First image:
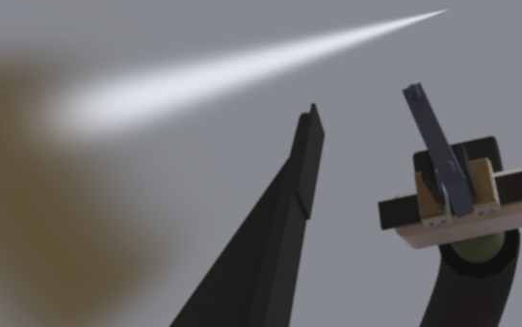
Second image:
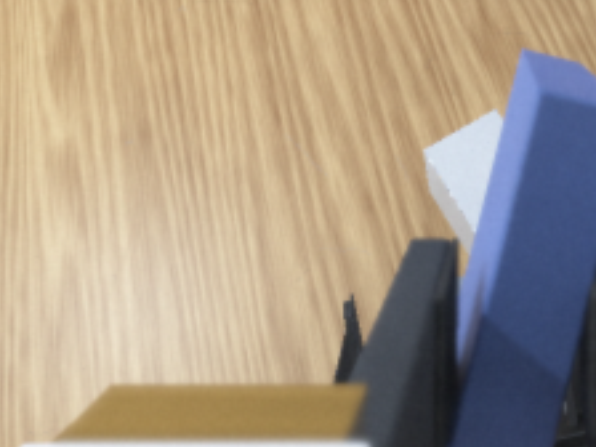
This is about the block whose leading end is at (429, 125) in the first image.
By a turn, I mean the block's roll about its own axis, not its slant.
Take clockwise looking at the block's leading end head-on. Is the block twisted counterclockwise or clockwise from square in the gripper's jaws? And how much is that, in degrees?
13° counterclockwise
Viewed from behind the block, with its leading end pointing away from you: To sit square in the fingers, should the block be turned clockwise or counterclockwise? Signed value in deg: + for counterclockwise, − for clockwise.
13
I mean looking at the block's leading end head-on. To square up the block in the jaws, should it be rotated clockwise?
Yes
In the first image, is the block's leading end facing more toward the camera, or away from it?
Toward
